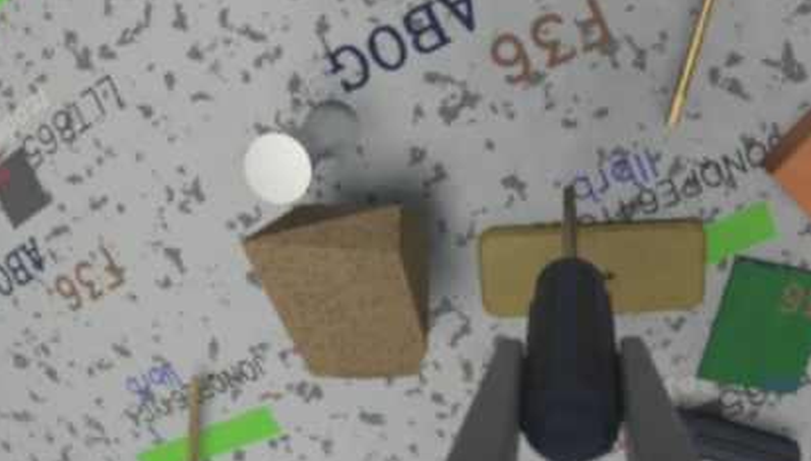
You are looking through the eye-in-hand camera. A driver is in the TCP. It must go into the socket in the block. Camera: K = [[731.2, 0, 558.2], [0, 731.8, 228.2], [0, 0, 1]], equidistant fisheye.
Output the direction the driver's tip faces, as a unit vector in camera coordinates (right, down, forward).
[0.01, -0.35, 0.94]
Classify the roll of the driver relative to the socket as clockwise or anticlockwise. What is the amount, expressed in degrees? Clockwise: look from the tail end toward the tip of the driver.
Unclear from this view: probably between 7° clockwise and 35° anticlockwise. I'd look again from closer, or from another side.
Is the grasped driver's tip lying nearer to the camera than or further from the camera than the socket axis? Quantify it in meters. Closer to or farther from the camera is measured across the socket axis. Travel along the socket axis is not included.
0.0317 m nearer
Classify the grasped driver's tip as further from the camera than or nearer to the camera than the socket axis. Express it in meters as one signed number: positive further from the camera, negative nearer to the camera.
-0.0317
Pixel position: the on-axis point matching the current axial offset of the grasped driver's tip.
(608, 276)
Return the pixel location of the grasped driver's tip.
(569, 190)
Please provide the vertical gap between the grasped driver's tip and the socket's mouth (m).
0.0011
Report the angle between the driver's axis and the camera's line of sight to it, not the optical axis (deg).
18
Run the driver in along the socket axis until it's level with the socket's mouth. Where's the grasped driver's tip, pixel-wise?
(569, 189)
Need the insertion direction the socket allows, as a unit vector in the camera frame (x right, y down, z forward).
[0.00, -0.33, 0.94]
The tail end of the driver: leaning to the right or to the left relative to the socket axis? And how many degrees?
1° left
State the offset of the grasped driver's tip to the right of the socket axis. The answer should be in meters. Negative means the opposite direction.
-0.0099
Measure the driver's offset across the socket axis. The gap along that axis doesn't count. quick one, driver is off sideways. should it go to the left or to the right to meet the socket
to the right
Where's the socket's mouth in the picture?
(608, 275)
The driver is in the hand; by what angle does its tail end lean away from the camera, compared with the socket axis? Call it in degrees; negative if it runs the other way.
1
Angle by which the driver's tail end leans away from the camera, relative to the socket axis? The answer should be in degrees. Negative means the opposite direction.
1
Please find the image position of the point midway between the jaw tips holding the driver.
(571, 362)
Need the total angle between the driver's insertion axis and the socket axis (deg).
1
